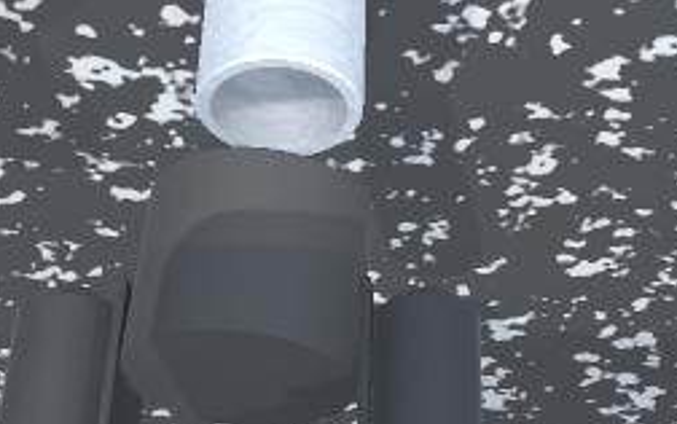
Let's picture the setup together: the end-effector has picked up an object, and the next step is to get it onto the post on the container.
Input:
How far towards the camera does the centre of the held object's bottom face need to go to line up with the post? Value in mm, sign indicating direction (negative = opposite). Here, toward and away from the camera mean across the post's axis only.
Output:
2.1
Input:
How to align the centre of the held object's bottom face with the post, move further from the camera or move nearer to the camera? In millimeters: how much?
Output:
Nearer, 2.1 mm
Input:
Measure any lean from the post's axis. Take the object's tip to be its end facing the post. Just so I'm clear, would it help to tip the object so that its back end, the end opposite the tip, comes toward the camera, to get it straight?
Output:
Yes
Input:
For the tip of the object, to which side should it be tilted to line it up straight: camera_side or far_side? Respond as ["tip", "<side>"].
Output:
["tip", "far_side"]
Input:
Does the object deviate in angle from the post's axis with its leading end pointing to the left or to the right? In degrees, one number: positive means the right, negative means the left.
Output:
3
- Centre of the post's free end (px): (279, 110)
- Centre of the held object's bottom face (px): (263, 204)
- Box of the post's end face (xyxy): [195, 56, 362, 158]
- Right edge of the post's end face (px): (362, 115)
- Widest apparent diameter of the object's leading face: 221 px
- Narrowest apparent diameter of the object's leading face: 110 px
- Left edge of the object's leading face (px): (152, 192)
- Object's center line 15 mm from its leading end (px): (239, 379)
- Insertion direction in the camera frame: [-0.01, -0.79, 0.61]
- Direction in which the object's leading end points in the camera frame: [0.05, -0.83, 0.56]
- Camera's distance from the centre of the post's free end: 12.0 cm
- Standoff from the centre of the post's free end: 8.0 mm
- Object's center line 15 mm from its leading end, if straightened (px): (250, 375)
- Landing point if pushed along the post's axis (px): (268, 124)
